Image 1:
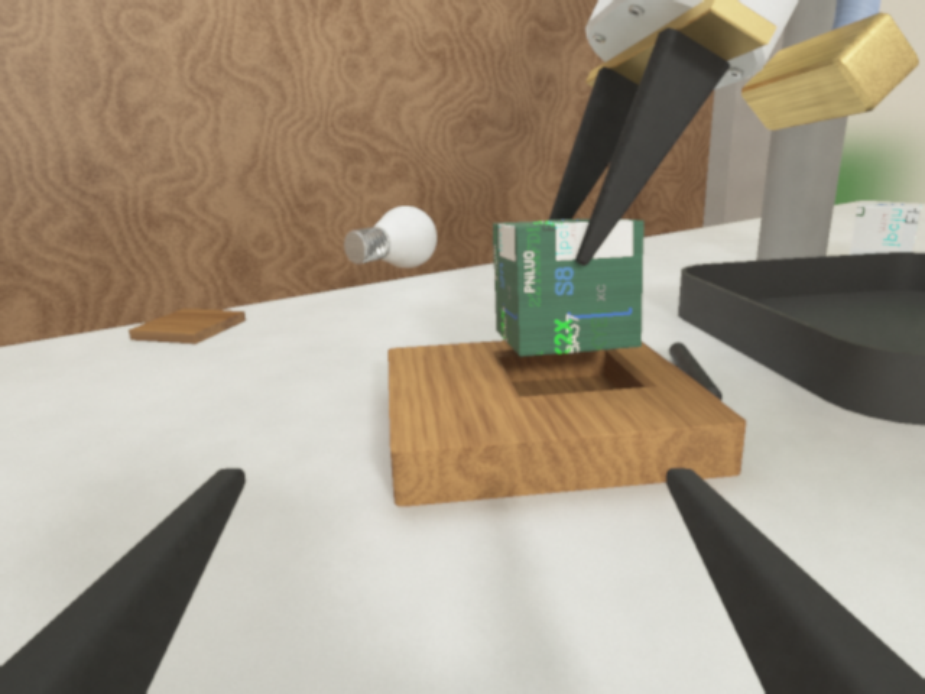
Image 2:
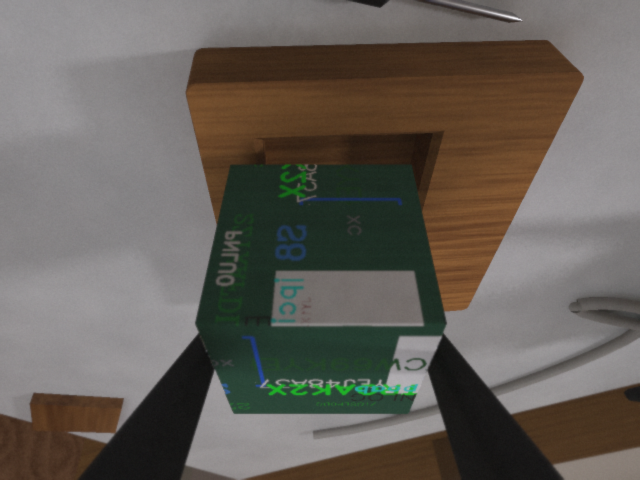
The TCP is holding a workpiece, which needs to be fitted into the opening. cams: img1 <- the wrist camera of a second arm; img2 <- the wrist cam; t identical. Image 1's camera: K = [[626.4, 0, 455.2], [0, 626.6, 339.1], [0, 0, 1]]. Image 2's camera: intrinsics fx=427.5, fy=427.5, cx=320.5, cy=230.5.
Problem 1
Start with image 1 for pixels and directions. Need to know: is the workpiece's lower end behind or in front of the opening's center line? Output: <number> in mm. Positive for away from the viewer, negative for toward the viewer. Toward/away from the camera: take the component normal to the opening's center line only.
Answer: 7.7

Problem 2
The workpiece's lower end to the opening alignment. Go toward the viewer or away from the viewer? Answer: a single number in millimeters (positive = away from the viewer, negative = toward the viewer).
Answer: -7.7

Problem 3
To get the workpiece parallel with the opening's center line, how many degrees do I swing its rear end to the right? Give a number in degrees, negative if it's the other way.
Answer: 1

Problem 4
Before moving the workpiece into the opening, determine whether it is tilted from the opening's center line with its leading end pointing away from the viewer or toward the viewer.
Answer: Toward

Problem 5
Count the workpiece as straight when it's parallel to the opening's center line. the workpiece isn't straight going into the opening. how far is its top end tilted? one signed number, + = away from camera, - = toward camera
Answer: +5°

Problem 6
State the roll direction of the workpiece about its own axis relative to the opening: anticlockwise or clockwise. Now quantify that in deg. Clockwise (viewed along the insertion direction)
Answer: 1° anticlockwise
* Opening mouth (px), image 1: (567, 367)
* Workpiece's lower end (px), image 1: (563, 338)
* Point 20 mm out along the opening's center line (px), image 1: (568, 315)
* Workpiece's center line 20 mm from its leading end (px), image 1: (562, 286)
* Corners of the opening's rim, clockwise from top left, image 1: (497, 352), (605, 344), (649, 384), (520, 394)
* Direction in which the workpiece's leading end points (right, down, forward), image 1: [0.05, 0.98, 0.21]
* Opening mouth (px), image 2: (344, 203)
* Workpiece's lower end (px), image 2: (320, 225)
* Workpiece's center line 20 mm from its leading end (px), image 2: (320, 284)
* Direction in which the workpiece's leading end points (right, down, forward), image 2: [0.00, -0.74, 0.67]
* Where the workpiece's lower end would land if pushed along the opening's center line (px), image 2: (318, 203)
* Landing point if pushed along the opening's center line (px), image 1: (562, 360)
